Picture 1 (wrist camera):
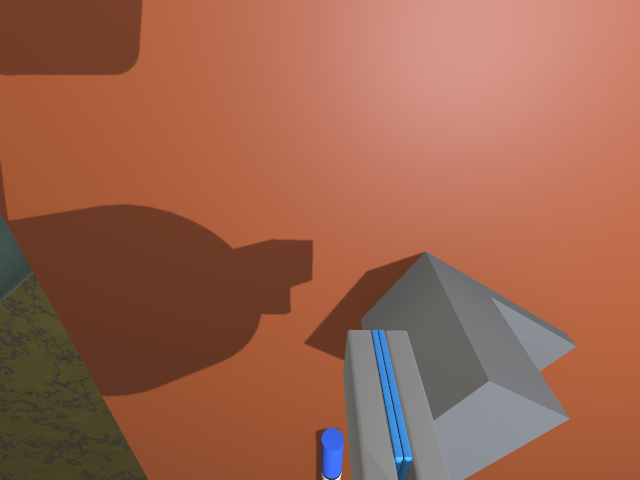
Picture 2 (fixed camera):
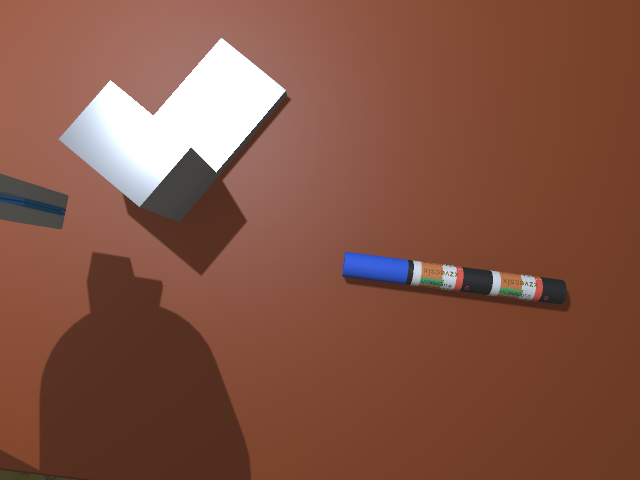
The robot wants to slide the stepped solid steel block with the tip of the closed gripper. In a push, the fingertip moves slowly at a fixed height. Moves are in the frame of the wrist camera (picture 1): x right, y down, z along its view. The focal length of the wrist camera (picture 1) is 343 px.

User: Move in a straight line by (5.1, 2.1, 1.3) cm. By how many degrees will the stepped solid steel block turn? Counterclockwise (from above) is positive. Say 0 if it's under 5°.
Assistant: -23

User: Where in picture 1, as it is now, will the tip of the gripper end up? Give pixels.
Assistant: (507, 397)

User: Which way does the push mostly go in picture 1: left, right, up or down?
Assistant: right

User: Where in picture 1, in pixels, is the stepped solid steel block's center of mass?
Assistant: (452, 354)

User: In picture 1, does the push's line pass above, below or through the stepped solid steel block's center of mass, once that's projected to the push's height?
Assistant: Above it

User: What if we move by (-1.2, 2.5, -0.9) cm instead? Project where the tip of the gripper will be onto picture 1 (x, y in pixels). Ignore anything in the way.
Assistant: (339, 444)

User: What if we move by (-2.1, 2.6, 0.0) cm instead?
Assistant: (310, 433)
